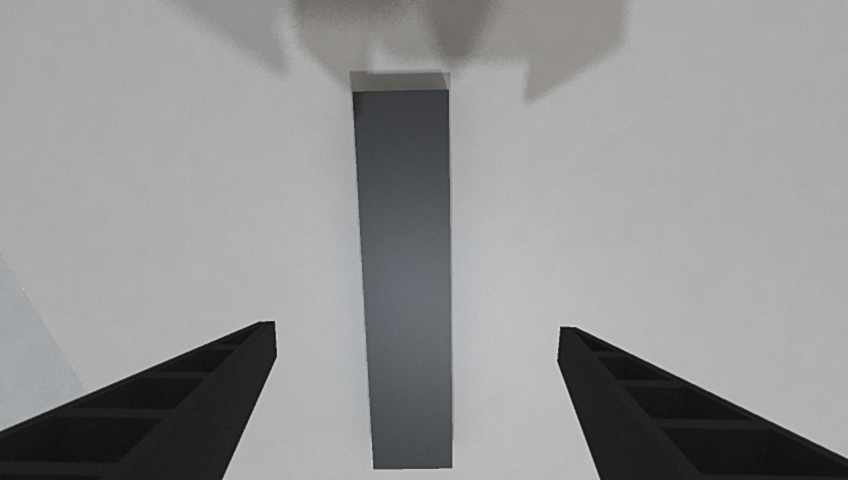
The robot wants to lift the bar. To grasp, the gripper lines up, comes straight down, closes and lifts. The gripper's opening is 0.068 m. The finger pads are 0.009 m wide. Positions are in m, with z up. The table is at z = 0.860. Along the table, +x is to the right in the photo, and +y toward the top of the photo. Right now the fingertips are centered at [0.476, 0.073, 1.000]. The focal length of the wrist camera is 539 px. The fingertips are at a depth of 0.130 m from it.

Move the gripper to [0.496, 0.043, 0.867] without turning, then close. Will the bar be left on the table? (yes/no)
yes

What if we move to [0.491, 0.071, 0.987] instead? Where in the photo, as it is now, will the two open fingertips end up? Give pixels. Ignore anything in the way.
[345, 323] and [601, 327]

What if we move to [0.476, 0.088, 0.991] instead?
[282, 266] and [553, 271]

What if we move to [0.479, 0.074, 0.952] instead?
[324, 269] and [532, 272]

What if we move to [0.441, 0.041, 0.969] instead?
[198, 387] and [414, 391]

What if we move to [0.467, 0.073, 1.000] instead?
[236, 338] and [518, 343]

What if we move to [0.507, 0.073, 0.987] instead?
[404, 314] and [661, 319]

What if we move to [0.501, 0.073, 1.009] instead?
[374, 355] and [675, 360]

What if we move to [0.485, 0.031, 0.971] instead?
[338, 418] and [554, 422]
